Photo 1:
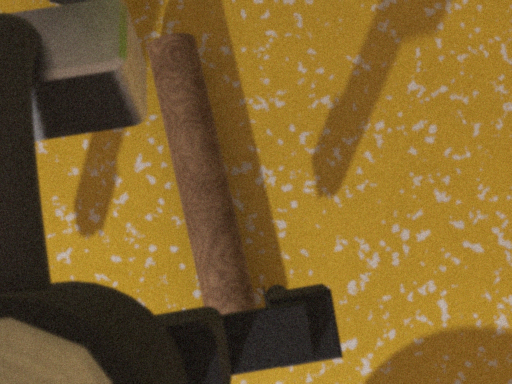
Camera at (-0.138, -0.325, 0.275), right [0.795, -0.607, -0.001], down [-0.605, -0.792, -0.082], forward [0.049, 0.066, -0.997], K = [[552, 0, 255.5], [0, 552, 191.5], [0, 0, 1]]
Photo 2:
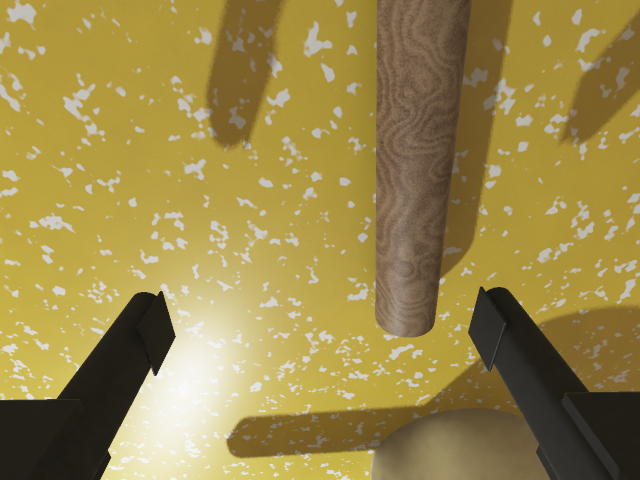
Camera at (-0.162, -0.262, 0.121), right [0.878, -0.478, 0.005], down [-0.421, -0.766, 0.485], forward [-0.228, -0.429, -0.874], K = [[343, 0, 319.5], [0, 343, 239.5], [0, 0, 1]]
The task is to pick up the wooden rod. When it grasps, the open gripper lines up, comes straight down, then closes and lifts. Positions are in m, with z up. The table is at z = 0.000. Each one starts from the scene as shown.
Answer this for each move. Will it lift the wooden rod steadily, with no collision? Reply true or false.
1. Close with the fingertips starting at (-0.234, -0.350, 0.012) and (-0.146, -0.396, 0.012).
false
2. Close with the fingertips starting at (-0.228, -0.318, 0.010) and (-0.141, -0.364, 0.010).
true
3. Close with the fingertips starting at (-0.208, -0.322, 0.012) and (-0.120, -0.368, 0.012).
true
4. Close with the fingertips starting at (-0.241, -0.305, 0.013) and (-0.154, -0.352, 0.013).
true
